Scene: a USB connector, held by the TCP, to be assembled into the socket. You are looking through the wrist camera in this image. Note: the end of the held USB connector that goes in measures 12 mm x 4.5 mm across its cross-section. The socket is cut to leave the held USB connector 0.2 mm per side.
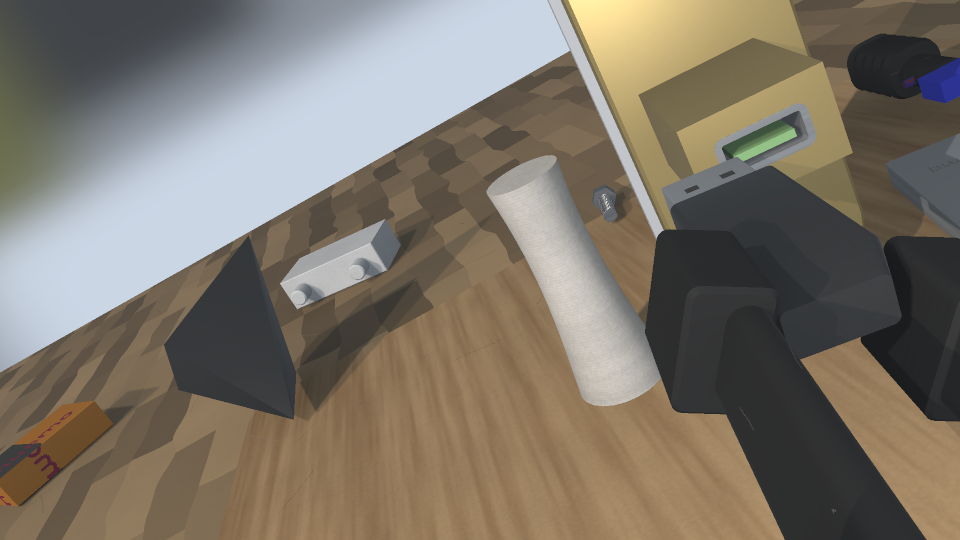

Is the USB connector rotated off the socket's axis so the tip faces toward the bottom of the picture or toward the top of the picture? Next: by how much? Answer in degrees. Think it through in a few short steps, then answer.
Tip at [703, 185]
30 mm back along its center line: [776, 255]
If it were straight, that would be at [771, 260]
The difference has a component of 4.5 px toward the top of the picture
At about 8.24 px/mm, that's 4.5 / 8.24 = 0.5 mm
Its back end leans asin(0.5 / 30) = 1° that way, so its tip points toward the bottom of the picture
=> 1 deg down
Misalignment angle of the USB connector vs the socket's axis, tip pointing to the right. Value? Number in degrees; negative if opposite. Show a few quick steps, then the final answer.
Tip at [703, 185]
30 mm back along its center line: [776, 255]
If it were straight, that would be at [771, 260]
The difference has a component of 4.5 px to the right
At about 8.78 px/mm, that's 4.5 / 8.78 = 0.5 mm
Its back end leans asin(0.5 / 30) = 1° that way, so its tip points to the left
=> -1
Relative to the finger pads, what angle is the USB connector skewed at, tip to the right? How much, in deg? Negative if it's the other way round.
-2
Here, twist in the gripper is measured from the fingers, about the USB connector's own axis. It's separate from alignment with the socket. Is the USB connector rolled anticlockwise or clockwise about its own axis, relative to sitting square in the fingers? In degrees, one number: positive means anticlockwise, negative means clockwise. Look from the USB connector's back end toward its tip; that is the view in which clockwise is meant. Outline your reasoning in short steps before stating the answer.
Across its tip, its midline runs from [665, 200] to [741, 169]
Square in the fingers, that would run from [663, 184] to [742, 186]
So it's rolled about 25° anticlockwise
=> 25
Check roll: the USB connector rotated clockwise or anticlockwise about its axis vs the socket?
clockwise
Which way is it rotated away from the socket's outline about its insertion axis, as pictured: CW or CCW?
CW
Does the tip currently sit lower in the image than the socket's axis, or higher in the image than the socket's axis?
lower
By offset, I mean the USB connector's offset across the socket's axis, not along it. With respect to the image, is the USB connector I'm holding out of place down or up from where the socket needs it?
down
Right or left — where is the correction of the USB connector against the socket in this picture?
Right
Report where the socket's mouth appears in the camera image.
[765, 142]
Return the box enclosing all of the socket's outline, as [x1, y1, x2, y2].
[721, 109, 809, 174]
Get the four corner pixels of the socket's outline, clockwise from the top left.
[721, 146], [799, 109], [809, 138], [731, 174]
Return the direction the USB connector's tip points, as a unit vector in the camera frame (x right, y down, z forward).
[-0.01, -0.38, 0.93]
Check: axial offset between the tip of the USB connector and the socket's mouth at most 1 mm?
no
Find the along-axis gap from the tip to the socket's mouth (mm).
3.5
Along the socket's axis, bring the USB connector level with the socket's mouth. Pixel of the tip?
[697, 178]
